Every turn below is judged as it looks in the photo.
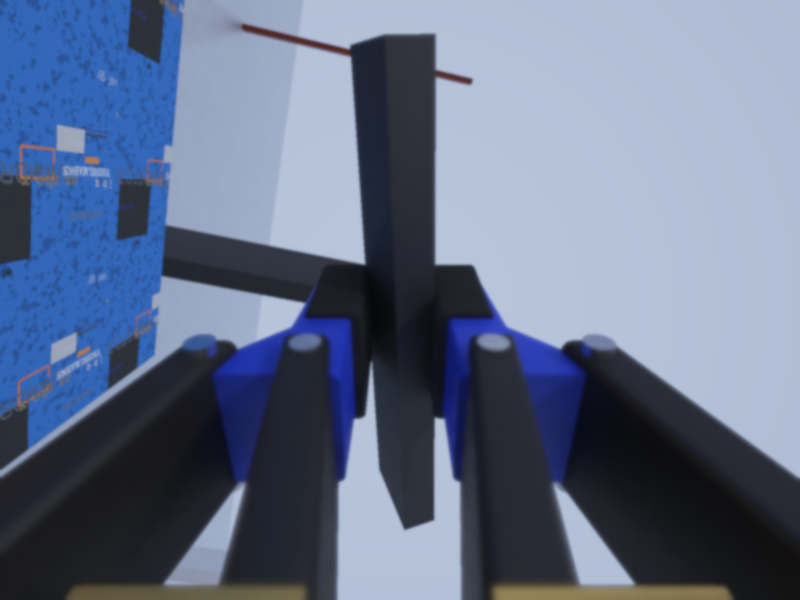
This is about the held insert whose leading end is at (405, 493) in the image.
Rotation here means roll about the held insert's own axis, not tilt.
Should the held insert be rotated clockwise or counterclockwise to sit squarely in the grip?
clockwise
